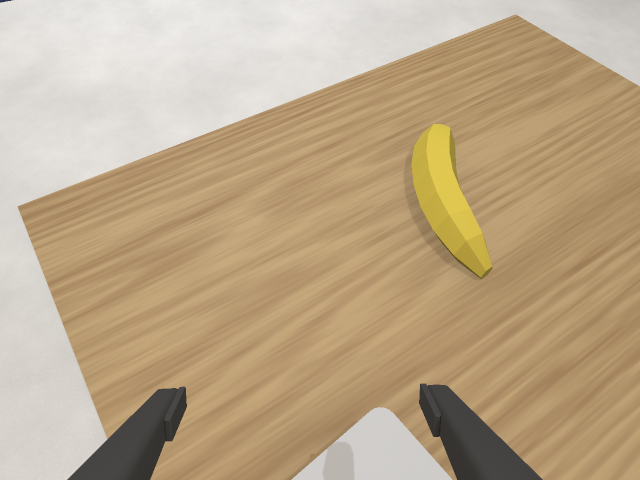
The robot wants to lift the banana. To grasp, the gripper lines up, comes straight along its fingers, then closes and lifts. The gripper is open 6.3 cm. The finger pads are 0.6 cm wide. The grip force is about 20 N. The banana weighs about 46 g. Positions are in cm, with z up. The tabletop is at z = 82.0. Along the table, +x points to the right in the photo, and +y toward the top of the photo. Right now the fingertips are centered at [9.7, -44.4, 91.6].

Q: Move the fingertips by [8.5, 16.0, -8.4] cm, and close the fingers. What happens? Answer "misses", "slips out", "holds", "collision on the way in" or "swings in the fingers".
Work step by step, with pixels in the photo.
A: Open fingertips: [396, 185] and [497, 185]
Their height above the table: 1.2 cm
Way in: clear.
The fingers overlap it by 2.3 cm from their tips.
Width at the pads: 2.8 cm
Once gripped, the pads press on it about 5° from head-on.
Weight: about 46 g
Center of mass: [442, 185]
The pads can hold that.
Answer: holds

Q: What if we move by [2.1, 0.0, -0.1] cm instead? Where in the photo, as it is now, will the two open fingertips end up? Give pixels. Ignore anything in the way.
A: [263, 398] and [493, 394]

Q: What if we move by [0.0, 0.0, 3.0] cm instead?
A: [159, 349] and [445, 346]
